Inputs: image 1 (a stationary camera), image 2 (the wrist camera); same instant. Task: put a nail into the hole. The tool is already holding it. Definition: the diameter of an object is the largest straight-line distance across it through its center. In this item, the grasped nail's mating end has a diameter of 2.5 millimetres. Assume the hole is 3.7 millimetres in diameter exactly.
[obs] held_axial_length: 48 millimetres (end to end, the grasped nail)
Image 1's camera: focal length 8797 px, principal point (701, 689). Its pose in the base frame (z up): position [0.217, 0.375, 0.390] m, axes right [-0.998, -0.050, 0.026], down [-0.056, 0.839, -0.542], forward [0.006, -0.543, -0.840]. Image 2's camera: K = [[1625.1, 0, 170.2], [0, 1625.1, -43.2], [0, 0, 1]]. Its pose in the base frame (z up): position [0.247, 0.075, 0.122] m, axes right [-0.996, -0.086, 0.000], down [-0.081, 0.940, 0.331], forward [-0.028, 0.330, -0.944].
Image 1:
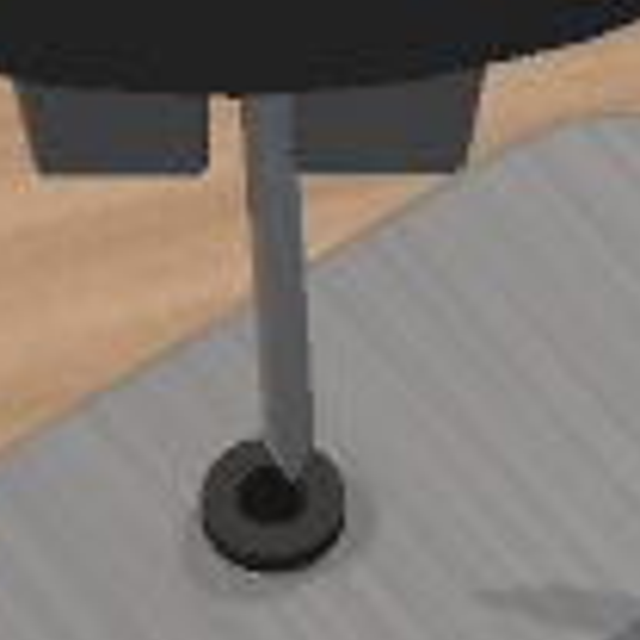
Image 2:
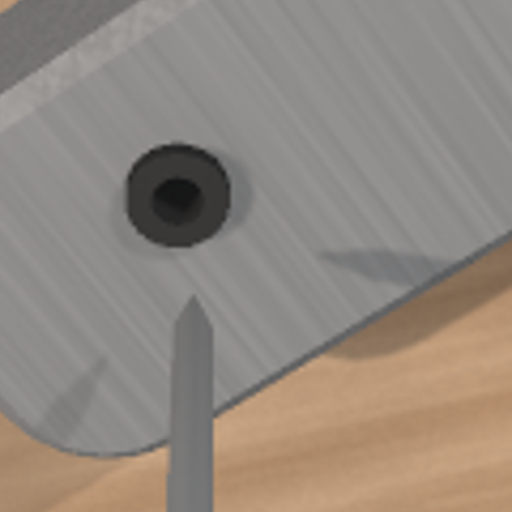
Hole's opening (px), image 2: (177, 201)
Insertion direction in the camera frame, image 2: [0.00, -0.33, 0.94]
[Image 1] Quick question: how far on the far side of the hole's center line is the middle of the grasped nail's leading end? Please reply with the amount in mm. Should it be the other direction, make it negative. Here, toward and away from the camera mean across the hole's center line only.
-3.5
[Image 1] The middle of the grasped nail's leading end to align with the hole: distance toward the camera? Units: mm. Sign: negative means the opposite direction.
-3.5
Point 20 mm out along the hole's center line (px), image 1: (266, 261)
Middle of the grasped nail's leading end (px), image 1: (291, 478)
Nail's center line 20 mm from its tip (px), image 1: (276, 247)
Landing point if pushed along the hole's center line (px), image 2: (192, 246)
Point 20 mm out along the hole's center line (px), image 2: (179, 367)
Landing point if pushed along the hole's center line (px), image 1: (293, 554)
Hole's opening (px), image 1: (272, 495)
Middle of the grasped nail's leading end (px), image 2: (193, 297)
